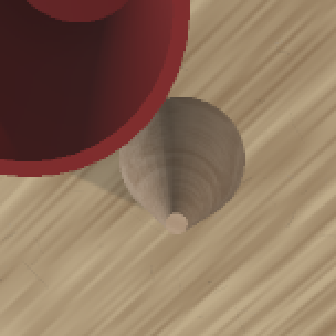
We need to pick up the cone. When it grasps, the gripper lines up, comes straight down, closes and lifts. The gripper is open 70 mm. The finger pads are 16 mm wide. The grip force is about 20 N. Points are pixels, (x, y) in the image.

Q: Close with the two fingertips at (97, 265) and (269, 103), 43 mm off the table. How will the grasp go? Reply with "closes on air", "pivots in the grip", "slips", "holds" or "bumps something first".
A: holds
